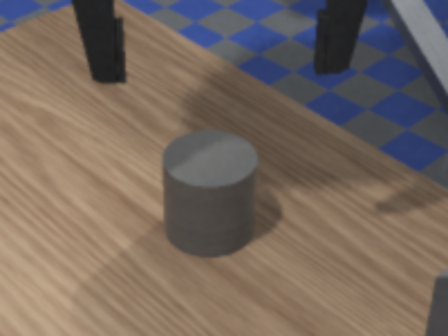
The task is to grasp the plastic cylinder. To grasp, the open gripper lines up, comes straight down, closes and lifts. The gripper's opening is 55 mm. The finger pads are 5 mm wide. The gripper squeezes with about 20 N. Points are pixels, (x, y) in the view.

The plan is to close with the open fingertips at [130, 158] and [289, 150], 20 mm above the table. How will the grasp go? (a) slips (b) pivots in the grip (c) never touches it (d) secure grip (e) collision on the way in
a
